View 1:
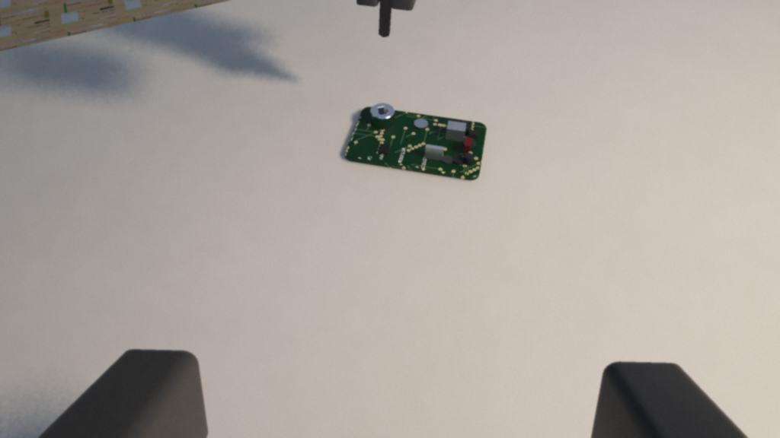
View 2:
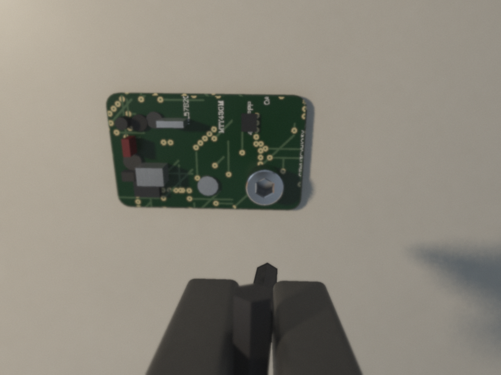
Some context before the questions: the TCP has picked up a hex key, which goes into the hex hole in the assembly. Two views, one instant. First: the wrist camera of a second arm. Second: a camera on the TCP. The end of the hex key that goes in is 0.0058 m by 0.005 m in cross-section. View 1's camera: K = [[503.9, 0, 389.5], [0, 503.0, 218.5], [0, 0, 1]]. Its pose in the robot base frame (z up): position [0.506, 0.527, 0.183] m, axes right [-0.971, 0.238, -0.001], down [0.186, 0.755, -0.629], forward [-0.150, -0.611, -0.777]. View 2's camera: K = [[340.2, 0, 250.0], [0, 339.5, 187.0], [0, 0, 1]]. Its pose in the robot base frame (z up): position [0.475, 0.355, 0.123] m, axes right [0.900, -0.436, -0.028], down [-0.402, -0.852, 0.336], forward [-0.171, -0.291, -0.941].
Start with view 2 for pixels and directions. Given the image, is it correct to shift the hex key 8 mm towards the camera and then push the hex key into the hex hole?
No. Swing the hex key's back end 5 degrees right and 10 degrees away from the camera, pivoting on its tip. Then make that move, and push it straight in.
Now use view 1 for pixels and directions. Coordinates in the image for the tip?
[384, 33]
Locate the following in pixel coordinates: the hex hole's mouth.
[382, 110]
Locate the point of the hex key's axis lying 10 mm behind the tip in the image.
[385, 16]
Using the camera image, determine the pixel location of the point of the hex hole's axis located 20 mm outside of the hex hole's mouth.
[381, 78]
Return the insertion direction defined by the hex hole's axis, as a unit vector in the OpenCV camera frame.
[0.00, 0.63, 0.78]
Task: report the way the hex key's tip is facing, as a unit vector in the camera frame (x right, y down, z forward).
[-0.05, 0.47, 0.88]
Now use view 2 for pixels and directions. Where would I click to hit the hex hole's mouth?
[264, 188]
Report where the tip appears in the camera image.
[267, 272]
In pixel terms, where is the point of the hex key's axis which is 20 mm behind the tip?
[259, 316]
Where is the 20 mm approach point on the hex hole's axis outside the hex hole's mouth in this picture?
[265, 211]
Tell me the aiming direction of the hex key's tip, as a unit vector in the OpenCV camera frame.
[0.12, -0.16, 0.98]
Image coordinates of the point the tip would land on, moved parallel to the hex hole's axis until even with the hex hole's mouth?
[265, 208]
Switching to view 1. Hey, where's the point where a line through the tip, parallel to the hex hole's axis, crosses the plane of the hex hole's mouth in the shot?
[385, 101]
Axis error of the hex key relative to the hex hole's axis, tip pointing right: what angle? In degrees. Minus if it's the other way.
-3
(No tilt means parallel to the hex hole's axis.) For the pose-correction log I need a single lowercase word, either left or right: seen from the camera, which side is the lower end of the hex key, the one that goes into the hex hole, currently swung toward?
left
